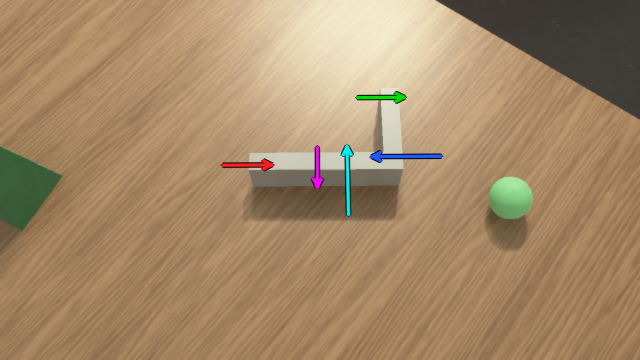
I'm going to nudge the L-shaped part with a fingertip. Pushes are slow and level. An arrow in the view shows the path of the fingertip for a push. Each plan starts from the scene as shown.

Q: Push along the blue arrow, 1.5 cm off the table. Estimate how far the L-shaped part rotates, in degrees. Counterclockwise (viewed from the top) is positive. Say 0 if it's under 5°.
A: 0

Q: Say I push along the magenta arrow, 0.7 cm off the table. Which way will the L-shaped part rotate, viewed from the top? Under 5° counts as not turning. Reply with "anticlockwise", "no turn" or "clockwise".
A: anticlockwise
